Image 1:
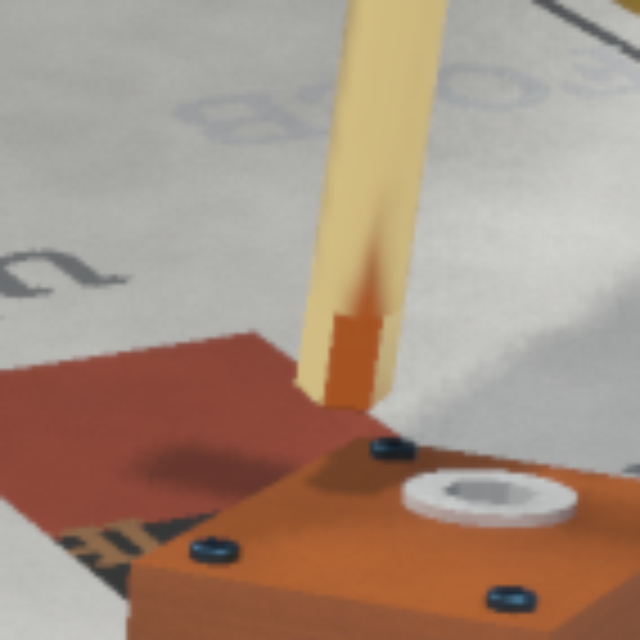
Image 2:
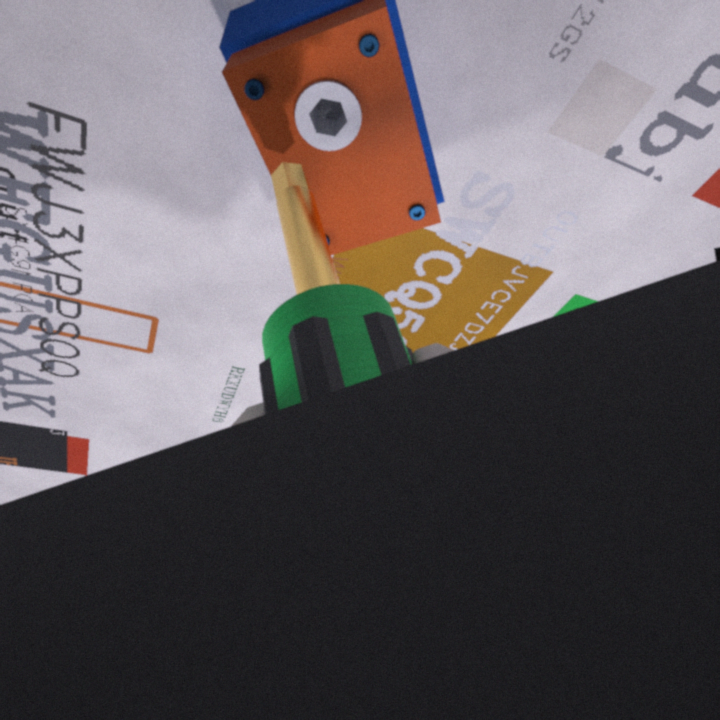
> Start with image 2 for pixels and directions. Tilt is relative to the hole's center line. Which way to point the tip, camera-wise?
Away from the camera.
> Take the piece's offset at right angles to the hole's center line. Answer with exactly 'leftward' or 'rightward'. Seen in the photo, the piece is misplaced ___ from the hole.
leftward
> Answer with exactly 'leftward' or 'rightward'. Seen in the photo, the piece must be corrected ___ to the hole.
rightward
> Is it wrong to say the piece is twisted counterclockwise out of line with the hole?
Yes
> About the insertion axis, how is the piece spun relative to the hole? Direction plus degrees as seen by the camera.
CW 3°
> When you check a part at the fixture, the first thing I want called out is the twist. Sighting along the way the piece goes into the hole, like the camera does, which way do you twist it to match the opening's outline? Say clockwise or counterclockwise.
counterclockwise
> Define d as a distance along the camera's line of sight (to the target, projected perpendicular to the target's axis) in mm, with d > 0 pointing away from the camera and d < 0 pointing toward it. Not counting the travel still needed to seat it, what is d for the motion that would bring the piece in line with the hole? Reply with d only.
-11.9
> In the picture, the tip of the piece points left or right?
left
